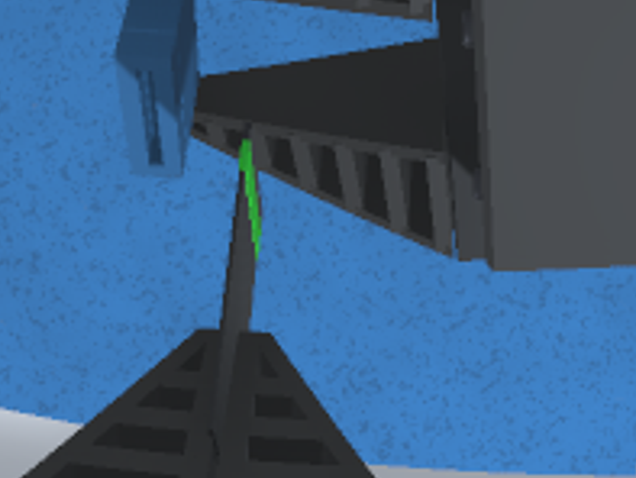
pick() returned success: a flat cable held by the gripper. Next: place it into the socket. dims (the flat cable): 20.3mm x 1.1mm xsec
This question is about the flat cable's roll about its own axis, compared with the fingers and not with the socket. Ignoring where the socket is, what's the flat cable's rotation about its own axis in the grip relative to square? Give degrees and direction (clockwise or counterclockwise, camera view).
4° counterclockwise
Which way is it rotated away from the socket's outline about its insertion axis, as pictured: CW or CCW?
CCW
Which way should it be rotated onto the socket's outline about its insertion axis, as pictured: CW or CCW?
CW
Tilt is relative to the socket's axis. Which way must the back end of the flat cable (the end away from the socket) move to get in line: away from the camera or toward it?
Away from the camera
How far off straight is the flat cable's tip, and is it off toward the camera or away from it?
6°, away from the camera
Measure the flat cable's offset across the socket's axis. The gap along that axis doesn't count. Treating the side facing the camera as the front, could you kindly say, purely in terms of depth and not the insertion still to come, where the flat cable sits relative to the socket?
Behind it
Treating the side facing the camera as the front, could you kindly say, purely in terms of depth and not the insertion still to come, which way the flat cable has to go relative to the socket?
Toward the front
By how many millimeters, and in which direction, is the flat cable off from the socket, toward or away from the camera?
5.6 mm away from the camera
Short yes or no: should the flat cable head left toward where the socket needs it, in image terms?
Yes
